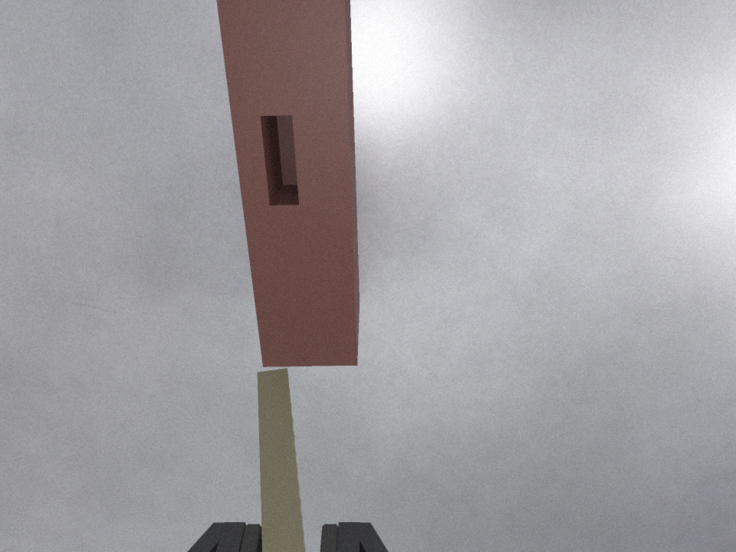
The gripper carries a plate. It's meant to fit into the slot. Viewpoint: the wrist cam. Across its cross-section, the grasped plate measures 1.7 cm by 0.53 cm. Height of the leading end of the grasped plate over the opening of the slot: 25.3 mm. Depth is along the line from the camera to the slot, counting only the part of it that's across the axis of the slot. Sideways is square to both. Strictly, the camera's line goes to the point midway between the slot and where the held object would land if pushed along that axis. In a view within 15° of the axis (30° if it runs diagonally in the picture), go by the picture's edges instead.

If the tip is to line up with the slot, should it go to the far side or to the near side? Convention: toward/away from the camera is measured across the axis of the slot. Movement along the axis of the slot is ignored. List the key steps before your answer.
Tip at [276, 400], slot at [280, 162]
Gap along the axis ≈ 25.3 mm
Pushed straight in, it lands at [294, 332]
Its miss has a component of 151.7 px to the far side
Scale that way ≈ 4.23 px/mm
Offset = 151.7 / 4.23 = 35.9 mm
=> near side
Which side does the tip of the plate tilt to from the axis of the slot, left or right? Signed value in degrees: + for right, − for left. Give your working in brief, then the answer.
Tip at [276, 400]
20 mm back along its center line: [283, 501]
If it were straight, that would be at [254, 484]
The difference has a component of 34.6 px right
At about 6.48 px/mm, that's 34.6 / 6.48 = 5.3 mm
Its back end leans asin(5.3 / 20) = 15° that way, so its tip points left
=> -15
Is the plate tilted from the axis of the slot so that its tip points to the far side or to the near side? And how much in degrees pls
7 degrees to the near side
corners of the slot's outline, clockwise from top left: [260, 116], [292, 115], [299, 204], [269, 205]
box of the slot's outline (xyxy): [260, 115, 299, 205]
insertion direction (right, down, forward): [0.00, -0.41, 0.91]
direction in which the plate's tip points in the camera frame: [-0.20, -0.59, 0.79]
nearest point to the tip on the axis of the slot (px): [254, 194]
